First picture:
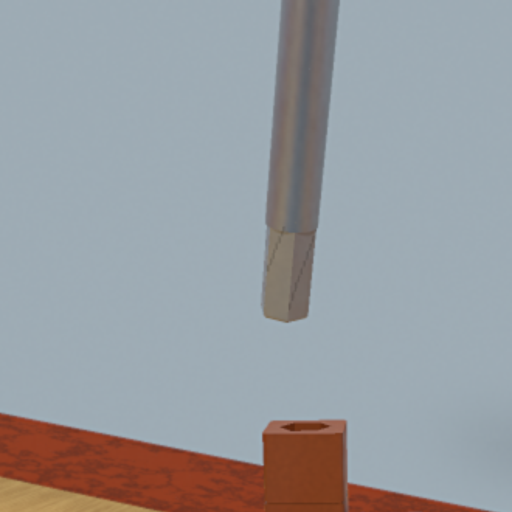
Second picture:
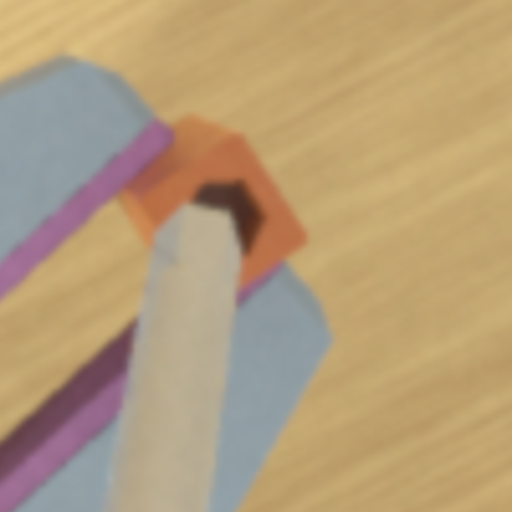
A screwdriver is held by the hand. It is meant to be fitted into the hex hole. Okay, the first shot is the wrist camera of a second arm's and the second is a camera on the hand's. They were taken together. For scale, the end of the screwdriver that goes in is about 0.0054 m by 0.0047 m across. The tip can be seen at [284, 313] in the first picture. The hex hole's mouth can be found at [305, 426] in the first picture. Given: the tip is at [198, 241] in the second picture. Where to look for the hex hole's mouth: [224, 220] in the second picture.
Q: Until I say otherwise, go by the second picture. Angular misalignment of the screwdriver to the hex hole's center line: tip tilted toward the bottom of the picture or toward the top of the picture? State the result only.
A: Up
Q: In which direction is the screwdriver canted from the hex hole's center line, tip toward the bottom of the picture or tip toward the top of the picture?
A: Up
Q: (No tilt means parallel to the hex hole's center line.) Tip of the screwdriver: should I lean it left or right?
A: Left.
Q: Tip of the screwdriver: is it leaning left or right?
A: Right.
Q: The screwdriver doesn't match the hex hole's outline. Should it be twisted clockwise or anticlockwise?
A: anticlockwise
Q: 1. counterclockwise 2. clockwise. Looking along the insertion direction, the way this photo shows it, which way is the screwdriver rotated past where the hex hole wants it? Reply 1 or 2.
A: 2
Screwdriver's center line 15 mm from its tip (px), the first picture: [295, 176]
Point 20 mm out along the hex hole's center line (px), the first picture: [300, 243]
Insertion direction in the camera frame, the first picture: [0.03, 0.99, 0.13]
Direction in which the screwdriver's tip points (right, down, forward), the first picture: [-0.08, 0.89, 0.45]
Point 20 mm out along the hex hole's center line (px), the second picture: [270, 247]
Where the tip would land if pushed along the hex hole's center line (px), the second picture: [173, 224]
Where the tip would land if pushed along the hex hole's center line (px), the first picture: [287, 431]
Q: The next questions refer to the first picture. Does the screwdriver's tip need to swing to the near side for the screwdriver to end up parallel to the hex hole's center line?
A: Yes
